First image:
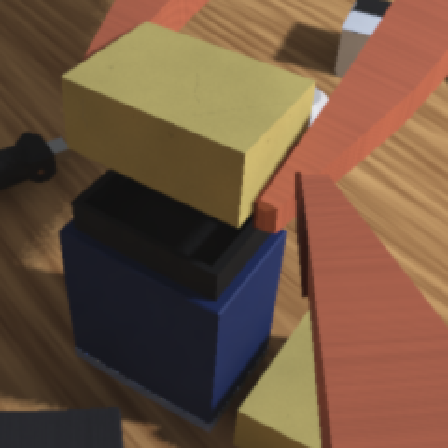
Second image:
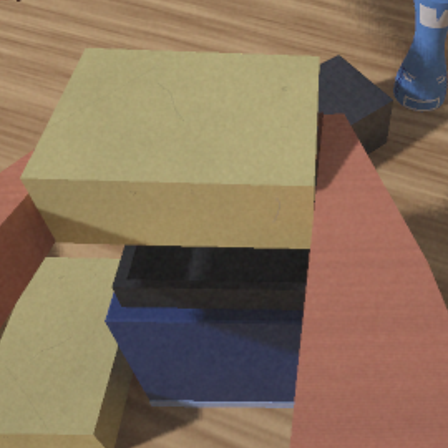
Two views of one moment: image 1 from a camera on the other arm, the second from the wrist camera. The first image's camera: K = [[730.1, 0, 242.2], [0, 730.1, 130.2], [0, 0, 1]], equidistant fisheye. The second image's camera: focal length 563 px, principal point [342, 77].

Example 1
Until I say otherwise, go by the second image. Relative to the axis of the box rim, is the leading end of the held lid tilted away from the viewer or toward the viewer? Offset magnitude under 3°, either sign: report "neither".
neither
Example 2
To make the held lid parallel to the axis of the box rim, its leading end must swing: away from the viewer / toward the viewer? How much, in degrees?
0.3° toward
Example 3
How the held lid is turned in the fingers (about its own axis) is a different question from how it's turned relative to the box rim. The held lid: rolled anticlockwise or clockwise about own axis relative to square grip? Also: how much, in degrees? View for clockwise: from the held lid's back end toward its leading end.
0.0°
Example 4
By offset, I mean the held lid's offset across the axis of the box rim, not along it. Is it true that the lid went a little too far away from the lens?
Yes
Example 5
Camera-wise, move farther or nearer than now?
Nearer
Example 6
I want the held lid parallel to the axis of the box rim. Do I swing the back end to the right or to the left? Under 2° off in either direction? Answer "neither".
neither
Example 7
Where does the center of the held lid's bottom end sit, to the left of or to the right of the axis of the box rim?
Left
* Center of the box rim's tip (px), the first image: [173, 204]
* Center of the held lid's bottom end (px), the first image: [186, 150]
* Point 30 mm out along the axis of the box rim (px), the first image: [175, 123]
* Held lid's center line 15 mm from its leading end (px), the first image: [188, 105]
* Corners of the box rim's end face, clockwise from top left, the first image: [70, 201], [138, 144], [276, 206], [217, 276]
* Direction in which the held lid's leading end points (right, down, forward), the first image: [-0.07, 0.80, 0.59]
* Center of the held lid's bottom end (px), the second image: [201, 176]
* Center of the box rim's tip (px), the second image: [227, 228]
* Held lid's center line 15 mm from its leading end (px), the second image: [193, 136]
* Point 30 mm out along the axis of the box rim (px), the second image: [215, 158]
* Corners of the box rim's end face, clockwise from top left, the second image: [146, 174], [324, 178], [321, 290], [111, 287]
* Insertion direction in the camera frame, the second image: [-0.04, 0.73, 0.69]
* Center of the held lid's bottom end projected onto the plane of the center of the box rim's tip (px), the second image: [212, 227]
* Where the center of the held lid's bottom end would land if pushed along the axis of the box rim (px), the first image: [184, 210]
